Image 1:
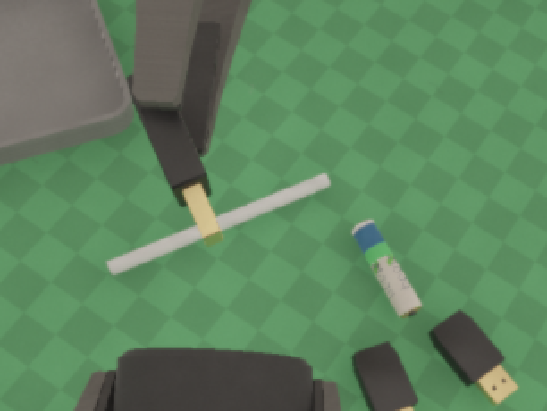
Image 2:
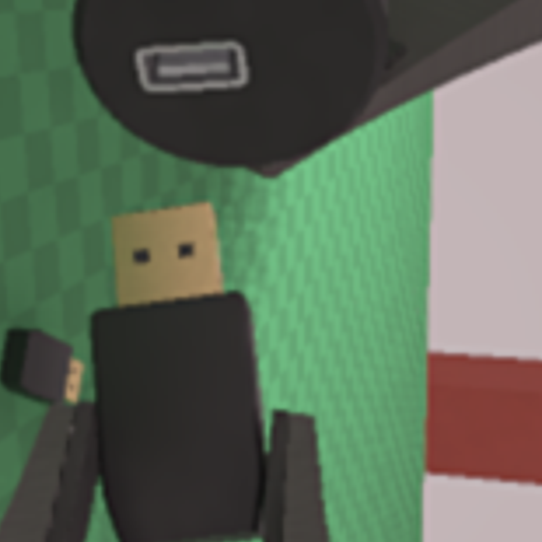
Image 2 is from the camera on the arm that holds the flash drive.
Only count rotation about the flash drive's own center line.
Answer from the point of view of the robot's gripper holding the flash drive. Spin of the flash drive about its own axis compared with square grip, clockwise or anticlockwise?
anticlockwise
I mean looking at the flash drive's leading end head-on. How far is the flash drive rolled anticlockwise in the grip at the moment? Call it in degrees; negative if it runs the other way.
-5.6
